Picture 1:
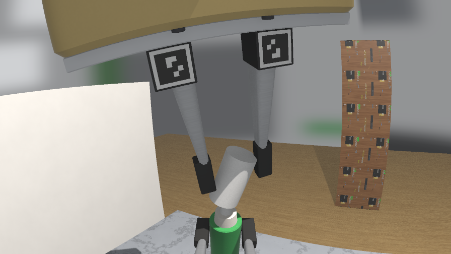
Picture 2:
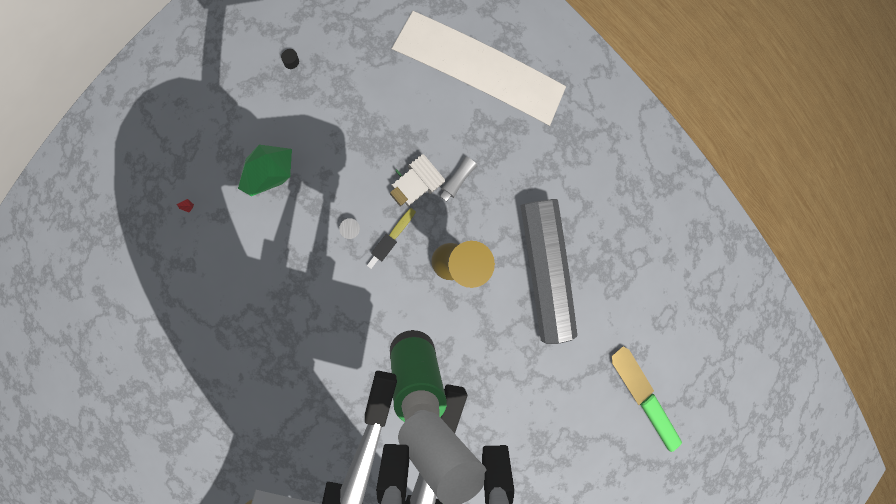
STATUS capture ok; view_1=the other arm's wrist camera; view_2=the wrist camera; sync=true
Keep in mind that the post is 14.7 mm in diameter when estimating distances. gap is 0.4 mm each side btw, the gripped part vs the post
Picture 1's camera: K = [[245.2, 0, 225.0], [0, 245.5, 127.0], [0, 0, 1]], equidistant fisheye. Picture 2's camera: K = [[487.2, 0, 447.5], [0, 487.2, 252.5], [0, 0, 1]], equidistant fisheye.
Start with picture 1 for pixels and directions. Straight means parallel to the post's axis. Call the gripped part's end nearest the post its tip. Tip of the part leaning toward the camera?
Yes

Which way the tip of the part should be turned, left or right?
It should be turned to the right.

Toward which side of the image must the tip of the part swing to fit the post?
Right

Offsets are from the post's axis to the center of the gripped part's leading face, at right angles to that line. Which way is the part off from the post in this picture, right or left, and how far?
Left, 1.6 mm

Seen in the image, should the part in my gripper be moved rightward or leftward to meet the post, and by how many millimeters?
Rightward, 1.6 mm
